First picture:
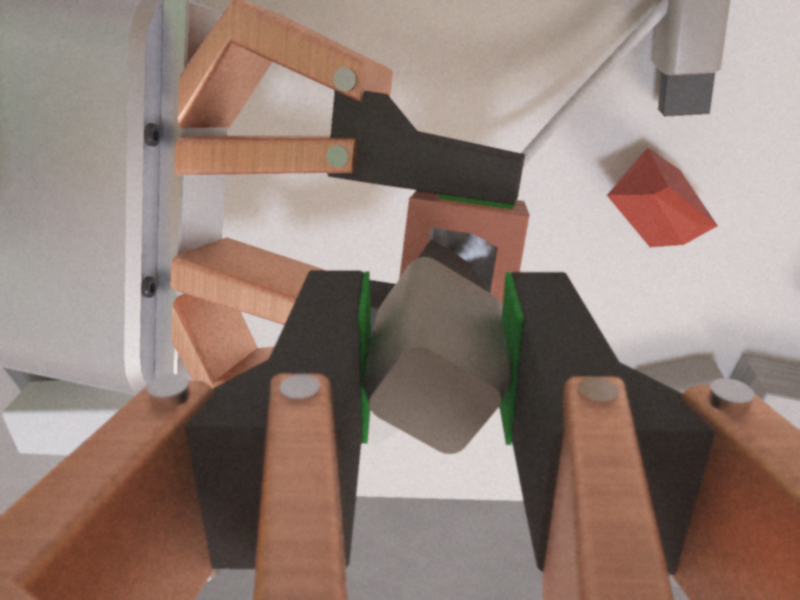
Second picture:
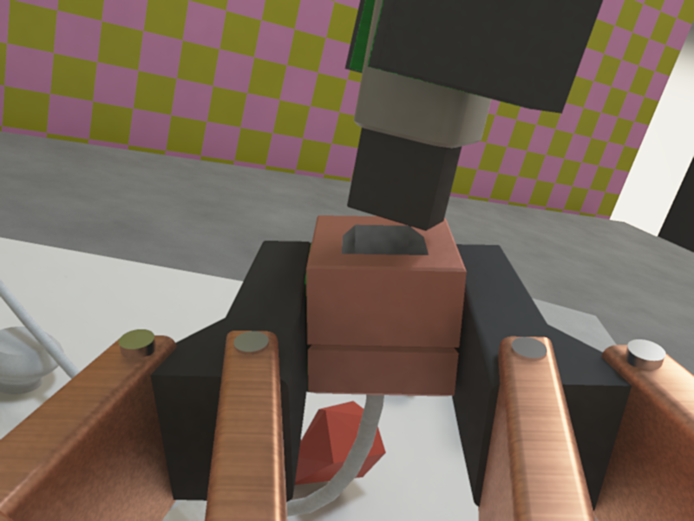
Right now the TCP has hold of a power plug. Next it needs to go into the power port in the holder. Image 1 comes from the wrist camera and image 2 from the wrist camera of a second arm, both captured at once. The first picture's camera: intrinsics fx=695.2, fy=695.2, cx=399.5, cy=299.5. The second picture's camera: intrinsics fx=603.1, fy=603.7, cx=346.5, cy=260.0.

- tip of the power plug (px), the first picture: (441,283)
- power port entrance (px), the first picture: (460,266)
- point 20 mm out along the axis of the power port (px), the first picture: (455,290)
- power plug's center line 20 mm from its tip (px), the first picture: (438,330)
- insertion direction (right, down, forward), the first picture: [0.12, -0.26, 0.96]
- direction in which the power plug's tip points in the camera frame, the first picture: [0.08, -0.43, 0.90]
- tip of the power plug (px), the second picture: (401,212)
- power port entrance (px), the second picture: (383,238)
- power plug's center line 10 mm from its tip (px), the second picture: (415,151)
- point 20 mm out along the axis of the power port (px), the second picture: (388,119)
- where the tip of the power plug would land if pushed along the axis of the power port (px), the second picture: (399,246)
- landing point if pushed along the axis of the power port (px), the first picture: (443,276)

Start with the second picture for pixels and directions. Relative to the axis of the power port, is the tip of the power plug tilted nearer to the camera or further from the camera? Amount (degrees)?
nearer, 4 degrees

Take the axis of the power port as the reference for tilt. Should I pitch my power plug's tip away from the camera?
Yes.

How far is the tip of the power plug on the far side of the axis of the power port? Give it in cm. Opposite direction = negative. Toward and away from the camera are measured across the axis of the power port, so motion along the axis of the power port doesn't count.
-0.29

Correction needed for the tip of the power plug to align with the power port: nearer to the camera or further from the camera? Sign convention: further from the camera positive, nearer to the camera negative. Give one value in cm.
0.29

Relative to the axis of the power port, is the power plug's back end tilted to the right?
yes

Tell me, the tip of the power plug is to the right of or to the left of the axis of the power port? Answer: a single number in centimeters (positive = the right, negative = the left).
0.28

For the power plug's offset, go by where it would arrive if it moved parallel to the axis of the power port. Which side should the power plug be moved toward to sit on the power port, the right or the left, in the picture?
left

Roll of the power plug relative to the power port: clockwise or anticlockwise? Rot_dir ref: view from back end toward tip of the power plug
clockwise

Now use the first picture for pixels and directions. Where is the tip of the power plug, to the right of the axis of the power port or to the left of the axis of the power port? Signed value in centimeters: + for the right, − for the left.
-0.34

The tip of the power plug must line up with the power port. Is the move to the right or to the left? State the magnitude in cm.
right, 0.34 cm
